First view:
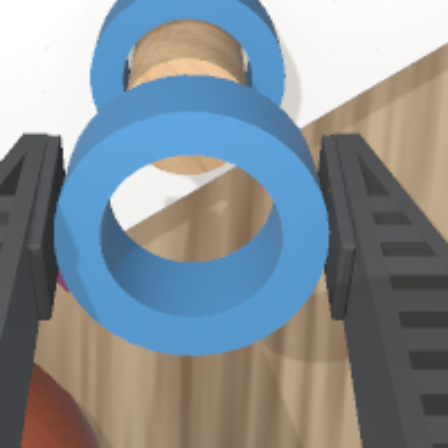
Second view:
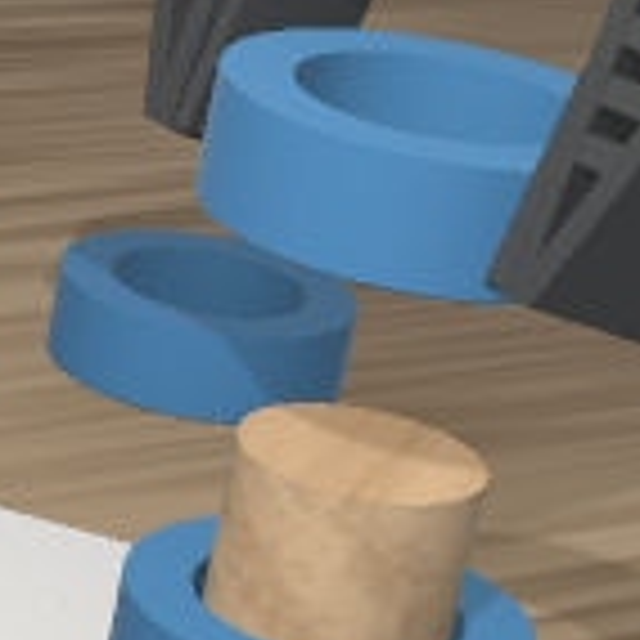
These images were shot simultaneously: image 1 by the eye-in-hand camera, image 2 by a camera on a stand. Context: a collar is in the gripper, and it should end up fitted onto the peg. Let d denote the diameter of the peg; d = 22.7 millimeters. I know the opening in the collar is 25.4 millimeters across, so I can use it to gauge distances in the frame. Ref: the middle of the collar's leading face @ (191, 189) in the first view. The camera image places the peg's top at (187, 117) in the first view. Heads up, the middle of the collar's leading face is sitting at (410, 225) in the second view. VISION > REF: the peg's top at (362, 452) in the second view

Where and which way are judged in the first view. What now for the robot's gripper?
It's lined up and straight, so guide it straight on.
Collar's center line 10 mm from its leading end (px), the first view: (191, 230)
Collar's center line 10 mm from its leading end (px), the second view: (435, 116)
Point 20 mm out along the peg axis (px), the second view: (409, 244)
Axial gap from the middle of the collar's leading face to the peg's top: 0.0214 m
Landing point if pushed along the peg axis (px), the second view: (360, 448)
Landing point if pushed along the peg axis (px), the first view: (191, 120)
